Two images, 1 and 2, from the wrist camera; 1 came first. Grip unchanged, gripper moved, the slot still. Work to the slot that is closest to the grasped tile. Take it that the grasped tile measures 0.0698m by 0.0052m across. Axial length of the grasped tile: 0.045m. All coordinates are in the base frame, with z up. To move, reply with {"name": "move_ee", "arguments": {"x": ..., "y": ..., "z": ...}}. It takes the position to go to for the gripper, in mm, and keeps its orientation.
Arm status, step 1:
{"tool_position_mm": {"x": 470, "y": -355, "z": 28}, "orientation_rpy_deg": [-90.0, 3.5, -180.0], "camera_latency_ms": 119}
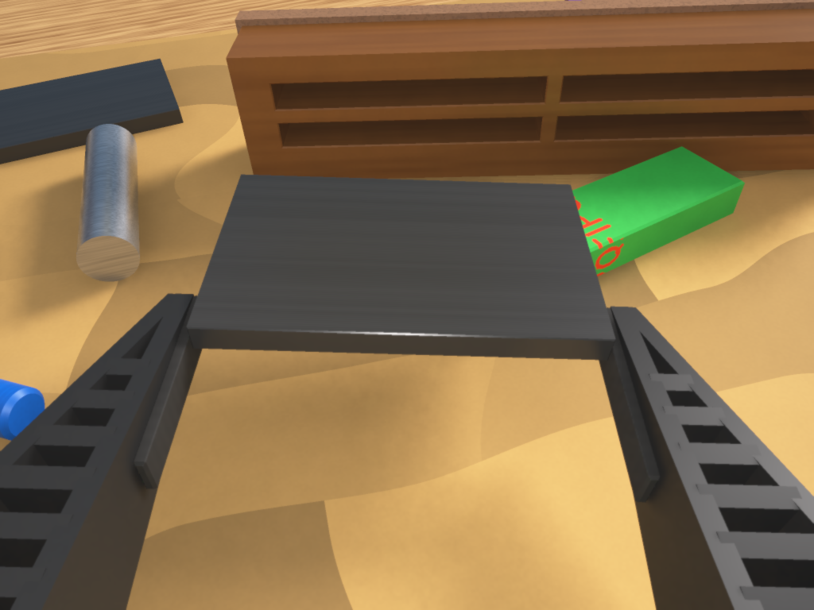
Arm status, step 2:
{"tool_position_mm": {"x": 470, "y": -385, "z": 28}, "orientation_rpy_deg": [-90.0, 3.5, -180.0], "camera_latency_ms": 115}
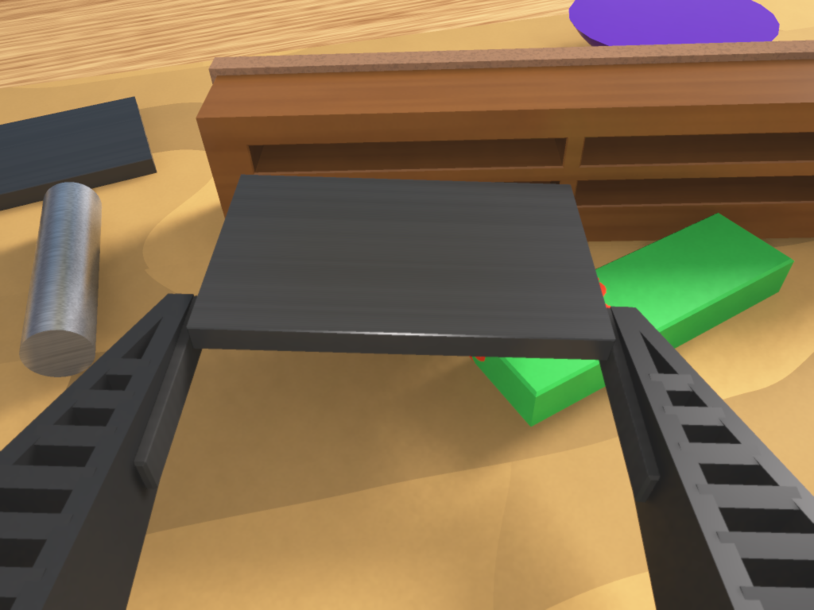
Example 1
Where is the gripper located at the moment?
{"x": 470, "y": -385, "z": 28}

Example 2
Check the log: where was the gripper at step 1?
{"x": 470, "y": -355, "z": 28}

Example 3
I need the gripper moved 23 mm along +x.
{"name": "move_ee", "arguments": {"x": 493, "y": -385, "z": 28}}

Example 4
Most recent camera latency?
115 ms
